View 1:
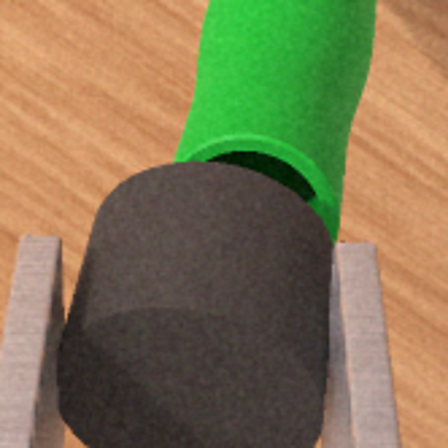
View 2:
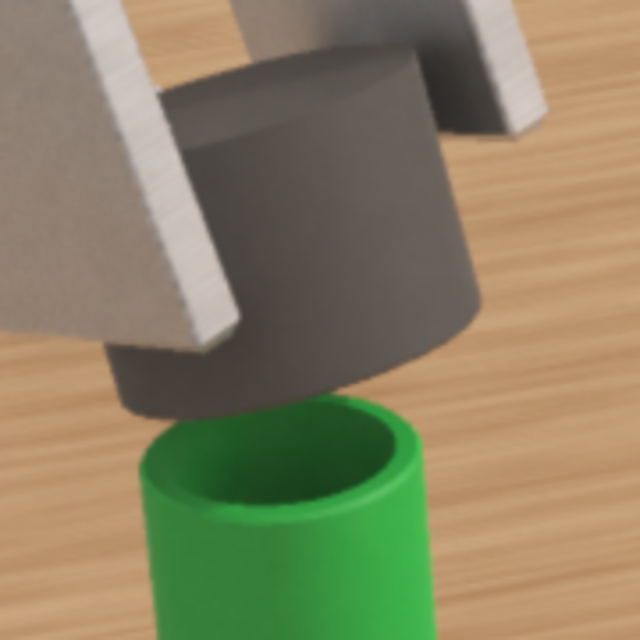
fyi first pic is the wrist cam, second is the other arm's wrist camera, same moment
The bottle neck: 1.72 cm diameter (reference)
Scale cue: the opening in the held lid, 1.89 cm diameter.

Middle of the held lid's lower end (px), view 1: (213, 249)
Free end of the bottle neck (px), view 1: (249, 217)
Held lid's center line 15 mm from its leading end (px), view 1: (187, 393)
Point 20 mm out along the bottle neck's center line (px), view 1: (220, 353)
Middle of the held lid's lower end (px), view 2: (301, 354)
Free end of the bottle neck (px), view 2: (280, 451)
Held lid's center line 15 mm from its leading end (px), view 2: (234, 116)
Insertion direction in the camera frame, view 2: [0.08, 0.89, 0.45]
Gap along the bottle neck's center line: 5 mm
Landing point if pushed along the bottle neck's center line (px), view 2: (308, 434)
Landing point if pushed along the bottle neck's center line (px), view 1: (221, 217)
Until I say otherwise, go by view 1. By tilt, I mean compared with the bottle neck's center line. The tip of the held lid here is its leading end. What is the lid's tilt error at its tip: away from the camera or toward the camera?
The tip is off by 15° toward the camera.
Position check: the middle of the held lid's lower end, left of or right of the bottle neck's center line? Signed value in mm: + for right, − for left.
-3
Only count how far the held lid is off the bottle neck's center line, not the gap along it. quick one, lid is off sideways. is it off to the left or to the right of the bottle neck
to the left
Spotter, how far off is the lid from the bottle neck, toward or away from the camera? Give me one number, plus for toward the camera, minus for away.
-1 mm
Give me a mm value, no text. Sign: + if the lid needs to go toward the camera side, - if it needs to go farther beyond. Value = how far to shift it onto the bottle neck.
1
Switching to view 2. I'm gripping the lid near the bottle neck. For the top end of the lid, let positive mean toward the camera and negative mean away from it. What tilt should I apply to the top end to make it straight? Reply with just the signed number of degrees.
11
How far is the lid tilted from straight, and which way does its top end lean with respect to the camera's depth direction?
11 degrees, top end away from the camera
